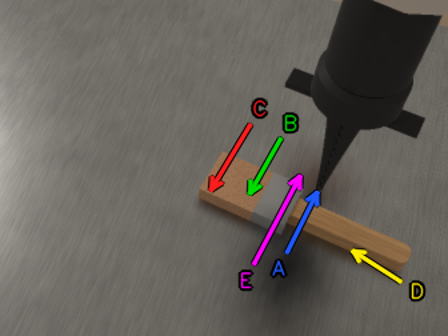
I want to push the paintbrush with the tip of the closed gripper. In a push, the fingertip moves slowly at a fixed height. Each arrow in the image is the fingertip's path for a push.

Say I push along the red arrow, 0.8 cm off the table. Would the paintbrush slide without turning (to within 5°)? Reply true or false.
false

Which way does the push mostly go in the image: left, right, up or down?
down

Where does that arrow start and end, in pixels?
From (250, 125) to (211, 189)
